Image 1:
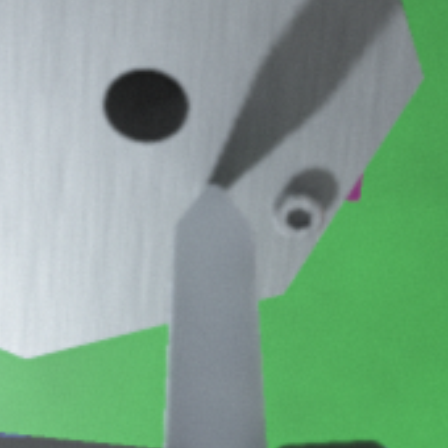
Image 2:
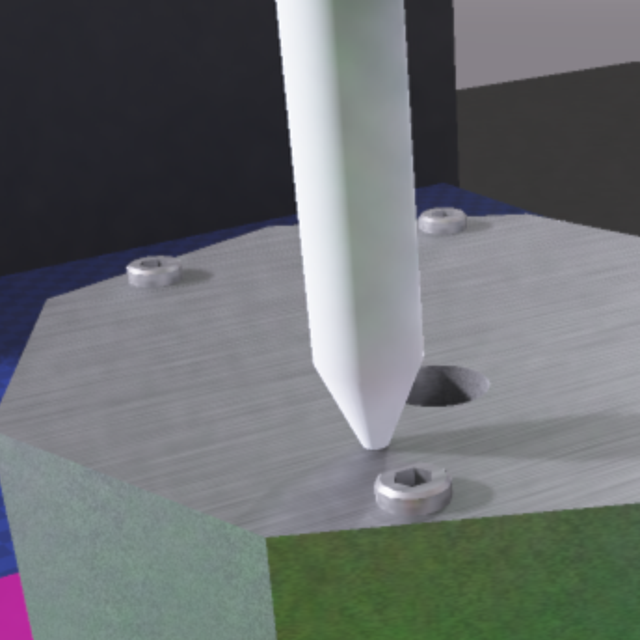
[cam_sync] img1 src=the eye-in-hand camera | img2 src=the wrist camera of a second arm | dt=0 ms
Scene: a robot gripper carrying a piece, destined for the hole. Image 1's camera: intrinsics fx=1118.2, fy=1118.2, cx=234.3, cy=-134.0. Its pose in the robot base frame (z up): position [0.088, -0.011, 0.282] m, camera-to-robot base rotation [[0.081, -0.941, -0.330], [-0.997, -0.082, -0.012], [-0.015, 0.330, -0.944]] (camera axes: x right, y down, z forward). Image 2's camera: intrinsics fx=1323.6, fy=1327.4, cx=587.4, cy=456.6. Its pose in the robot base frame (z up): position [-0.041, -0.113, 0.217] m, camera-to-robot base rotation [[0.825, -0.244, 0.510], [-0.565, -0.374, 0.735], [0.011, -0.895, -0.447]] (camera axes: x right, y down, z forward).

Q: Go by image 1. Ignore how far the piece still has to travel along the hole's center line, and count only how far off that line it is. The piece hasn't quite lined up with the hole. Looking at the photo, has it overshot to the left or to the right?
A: It has overshot to the right.

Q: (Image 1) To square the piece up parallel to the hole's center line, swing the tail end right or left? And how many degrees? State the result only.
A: 2° left

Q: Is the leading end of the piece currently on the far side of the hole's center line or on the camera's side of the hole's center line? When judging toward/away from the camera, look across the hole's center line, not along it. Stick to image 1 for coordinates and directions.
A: far side

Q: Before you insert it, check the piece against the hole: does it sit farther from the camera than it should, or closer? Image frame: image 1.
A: Farther

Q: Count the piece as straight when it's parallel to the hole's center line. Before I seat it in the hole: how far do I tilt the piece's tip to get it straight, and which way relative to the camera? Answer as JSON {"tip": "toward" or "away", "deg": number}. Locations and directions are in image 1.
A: {"tip": "away", "deg": 2}

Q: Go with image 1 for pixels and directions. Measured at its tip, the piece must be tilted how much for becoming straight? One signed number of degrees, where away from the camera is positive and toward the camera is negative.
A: +2°
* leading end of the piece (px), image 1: [213, 191]
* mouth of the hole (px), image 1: [146, 106]
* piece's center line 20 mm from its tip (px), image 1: [214, 310]
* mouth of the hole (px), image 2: [437, 385]
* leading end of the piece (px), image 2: [375, 443]
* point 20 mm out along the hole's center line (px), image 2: [429, 187]
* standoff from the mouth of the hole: 0.2 mm
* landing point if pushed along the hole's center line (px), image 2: [376, 445]
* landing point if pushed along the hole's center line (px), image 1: [213, 190]

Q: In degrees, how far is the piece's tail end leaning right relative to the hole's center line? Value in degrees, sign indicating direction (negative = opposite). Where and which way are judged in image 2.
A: -1
